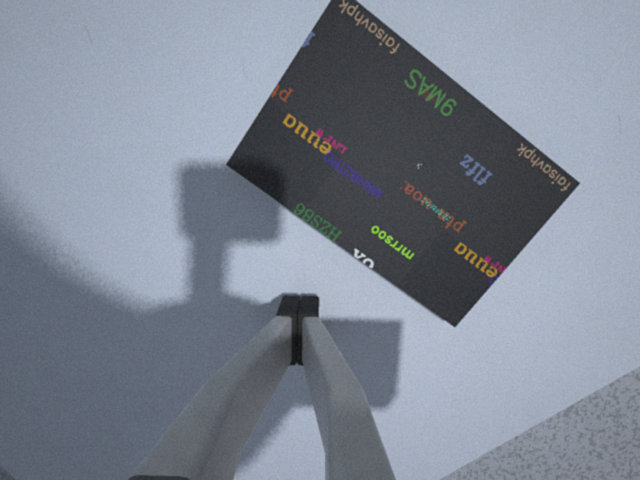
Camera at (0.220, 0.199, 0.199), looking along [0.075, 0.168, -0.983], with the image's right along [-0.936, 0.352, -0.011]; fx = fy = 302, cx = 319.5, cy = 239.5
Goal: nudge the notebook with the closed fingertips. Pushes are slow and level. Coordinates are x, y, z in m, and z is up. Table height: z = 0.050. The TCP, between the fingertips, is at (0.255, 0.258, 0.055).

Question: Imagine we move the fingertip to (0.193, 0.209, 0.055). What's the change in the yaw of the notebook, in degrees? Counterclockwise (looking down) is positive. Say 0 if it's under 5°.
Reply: 0
